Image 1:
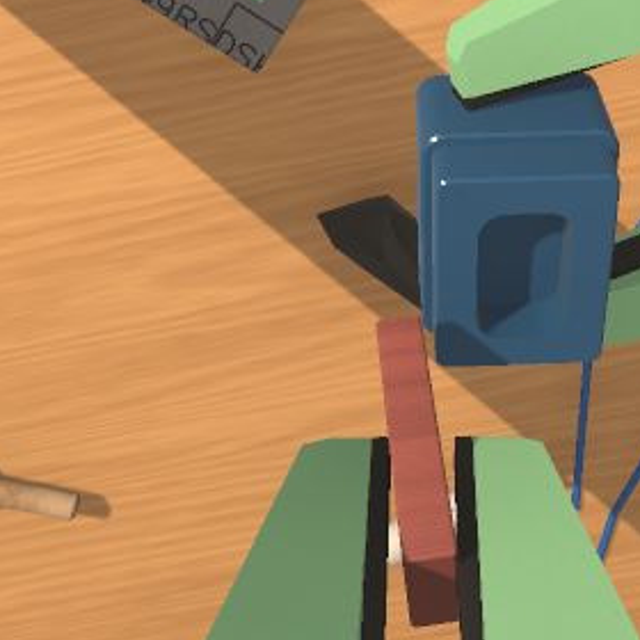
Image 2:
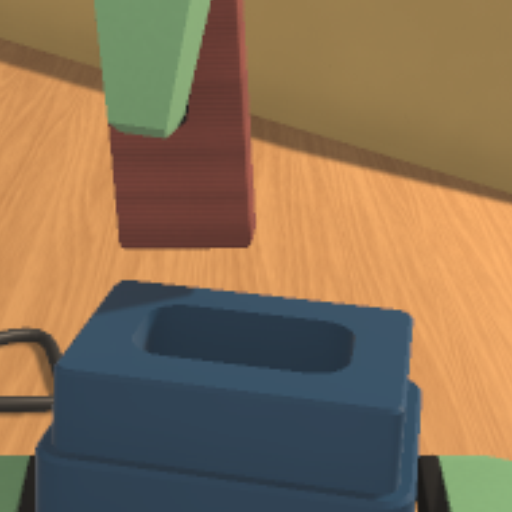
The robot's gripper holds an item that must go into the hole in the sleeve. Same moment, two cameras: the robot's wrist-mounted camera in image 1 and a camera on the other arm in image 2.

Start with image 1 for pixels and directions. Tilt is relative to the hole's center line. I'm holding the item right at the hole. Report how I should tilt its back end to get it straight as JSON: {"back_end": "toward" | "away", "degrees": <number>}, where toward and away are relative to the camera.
{"back_end": "toward", "degrees": 6}
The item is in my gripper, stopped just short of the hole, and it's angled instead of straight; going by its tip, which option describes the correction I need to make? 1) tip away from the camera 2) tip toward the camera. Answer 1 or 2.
1
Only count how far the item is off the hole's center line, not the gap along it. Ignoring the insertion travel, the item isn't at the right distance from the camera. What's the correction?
Bring it closer to the camera.
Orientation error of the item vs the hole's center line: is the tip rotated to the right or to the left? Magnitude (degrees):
4 degrees left
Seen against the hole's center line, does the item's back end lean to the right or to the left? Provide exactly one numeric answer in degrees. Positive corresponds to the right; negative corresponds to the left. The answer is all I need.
+4
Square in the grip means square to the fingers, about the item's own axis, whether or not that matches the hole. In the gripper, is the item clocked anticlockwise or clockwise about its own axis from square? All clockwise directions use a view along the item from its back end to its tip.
anticlockwise
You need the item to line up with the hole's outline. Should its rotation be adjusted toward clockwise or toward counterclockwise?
It should be adjusted toward clockwise.
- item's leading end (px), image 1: x=401, y=352
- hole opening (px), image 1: x=523, y=278
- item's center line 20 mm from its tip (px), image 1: x=419, y=487
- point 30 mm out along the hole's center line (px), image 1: x=559, y=466
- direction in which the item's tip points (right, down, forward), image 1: [-0.13, -0.60, 0.79]
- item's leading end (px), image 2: x=188, y=239
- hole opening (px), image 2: x=245, y=337
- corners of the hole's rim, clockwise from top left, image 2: x=154, y=301, x=358, y=324, x=347, y=378, x=123, y=350
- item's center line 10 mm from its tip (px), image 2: x=182, y=151
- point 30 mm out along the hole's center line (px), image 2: x=262, y=23
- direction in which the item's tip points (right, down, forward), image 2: [0.06, 0.96, 0.29]
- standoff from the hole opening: 3.3 mm
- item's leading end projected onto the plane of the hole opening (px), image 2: x=187, y=268
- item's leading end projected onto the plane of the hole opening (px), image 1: x=400, y=335
